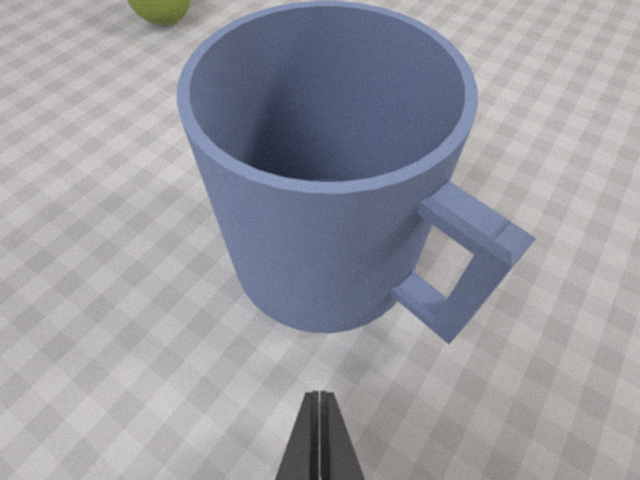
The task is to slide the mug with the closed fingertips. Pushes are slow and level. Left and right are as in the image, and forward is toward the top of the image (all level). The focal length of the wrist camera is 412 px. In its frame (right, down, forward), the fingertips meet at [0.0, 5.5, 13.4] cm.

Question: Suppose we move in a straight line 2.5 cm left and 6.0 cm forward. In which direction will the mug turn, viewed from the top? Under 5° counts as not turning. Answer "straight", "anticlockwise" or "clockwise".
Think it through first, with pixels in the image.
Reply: The push goes from [319, 410] to [257, 252].
In the image, it goes mostly up.
The center of mass is at [335, 203]. Projected to the push's height, it's at [334, 225].
The push's line passes left of the center of mass.
Pushing up, left of the center of mass, turns it clockwise.
Answer: clockwise
